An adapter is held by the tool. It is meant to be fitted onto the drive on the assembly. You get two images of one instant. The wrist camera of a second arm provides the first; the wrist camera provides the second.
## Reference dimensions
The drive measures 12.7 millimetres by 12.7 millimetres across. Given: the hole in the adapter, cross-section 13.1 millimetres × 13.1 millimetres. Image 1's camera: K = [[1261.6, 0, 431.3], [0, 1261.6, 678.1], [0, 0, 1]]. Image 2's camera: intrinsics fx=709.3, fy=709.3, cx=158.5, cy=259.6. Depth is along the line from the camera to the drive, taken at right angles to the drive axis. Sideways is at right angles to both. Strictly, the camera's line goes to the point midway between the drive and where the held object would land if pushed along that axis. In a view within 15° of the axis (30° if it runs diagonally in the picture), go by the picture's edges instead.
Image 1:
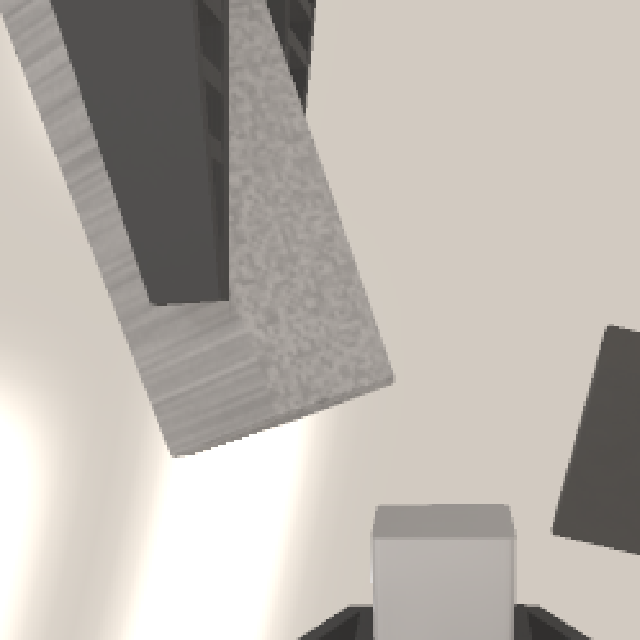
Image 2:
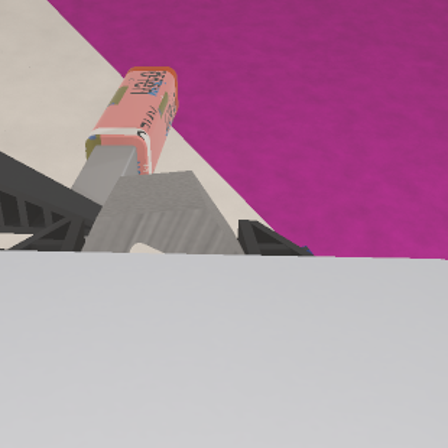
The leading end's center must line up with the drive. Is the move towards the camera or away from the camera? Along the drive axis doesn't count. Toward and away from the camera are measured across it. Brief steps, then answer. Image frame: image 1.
Image 1: leading end at [289, 418], drive at [443, 520]
Image 2: leading end at [161, 234], drive at [59, 284]
Let g be the gap along the axis, d the offset away from image 1's camera, and s the offset to the right in image 1
s ≈ -15.0 mm
In image 1 it looks 11.0 mm out along the axis: 0.97 g + 0.25 d + 0.02 s = 11.0
In image 2 it looks 13.9 mm across the axis (right is positive): 0.85 d + 0.53 s = 13.9
Solving: g = 5.0 mm, d = 25.7 mm
Final answer: towards

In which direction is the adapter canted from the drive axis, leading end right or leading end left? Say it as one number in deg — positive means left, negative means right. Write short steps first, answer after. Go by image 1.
Leading end at [289, 418]
10 mm back along its center line: [256, 328]
If it were straight, that would be at [284, 323]
The difference has a component of 29.6 px left
At about 9.47 px/mm, that's 29.6 / 9.47 = 3.1 mm
Its tail end leans asin(3.1 / 10) = 18° that way, so its leading end points right
Final answer: -18

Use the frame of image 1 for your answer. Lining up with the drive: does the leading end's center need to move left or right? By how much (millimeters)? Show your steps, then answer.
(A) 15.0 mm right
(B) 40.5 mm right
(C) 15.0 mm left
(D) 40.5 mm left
Leading end at [289, 418], drive at [443, 520]
Gap along the axis ≈ 5.1 mm
Pushed straight on, it lands at [291, 465]
Its miss has a component of 149.4 px left
Scale that way ≈ 9.95 px/mm
Offset = 149.4 / 9.95 = 15.0 mm
Final answer: A

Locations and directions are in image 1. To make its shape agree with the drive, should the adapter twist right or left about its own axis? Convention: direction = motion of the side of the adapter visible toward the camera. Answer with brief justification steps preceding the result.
Across its leading end, its midline runs from [199, 452] to [388, 381]
Matched to the drive, that would run from [176, 459] to [404, 377]
So it's rolled about 26° left
Final answer: right

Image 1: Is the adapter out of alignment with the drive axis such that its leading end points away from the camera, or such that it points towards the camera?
towards

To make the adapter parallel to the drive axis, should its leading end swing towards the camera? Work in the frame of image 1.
no
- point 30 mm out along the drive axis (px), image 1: [442, 167]
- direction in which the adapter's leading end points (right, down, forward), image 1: [0.33, 0.92, 0.20]
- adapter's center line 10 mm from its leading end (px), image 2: [160, 244]
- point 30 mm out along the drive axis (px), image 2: [16, 373]
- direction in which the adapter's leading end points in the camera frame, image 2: [0.01, -0.22, 0.98]
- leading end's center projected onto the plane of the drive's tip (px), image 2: [164, 222]
